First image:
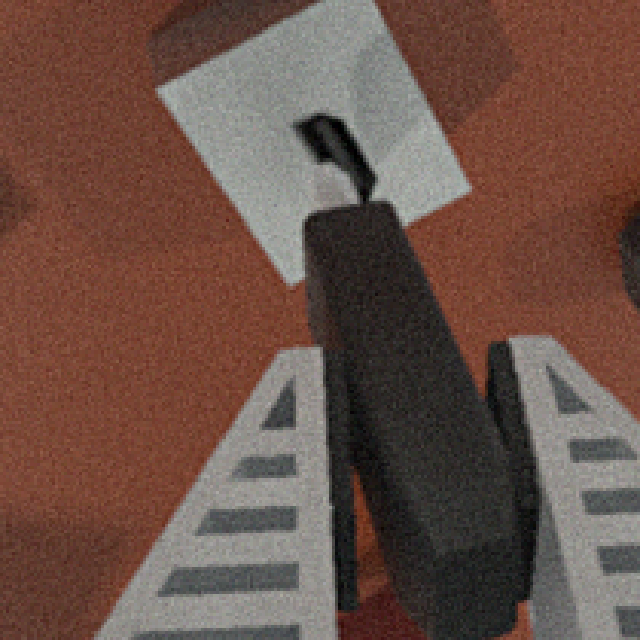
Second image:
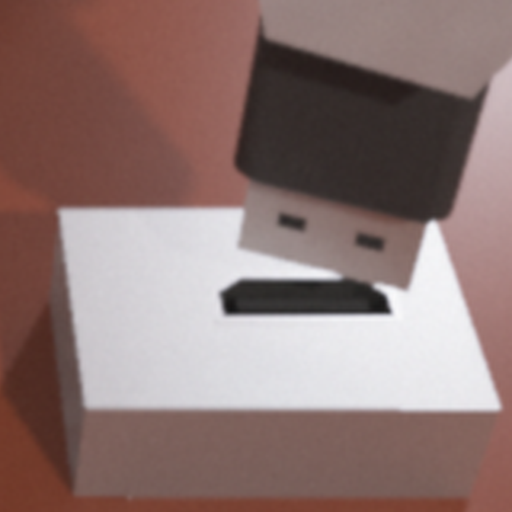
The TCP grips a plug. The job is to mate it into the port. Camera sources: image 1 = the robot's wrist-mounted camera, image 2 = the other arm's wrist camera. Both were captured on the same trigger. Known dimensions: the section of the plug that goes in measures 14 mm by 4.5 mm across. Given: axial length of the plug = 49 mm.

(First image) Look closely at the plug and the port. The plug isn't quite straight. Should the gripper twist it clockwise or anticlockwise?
anticlockwise
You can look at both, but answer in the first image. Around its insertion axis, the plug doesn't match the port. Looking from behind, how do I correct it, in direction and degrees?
Counter-clockwise by 22°
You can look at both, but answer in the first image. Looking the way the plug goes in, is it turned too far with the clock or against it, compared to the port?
With it
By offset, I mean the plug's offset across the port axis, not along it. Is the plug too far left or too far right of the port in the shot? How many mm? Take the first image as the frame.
Left, 3.5 mm
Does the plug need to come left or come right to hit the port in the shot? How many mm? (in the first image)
Right, 3.5 mm
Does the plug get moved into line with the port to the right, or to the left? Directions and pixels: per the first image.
right
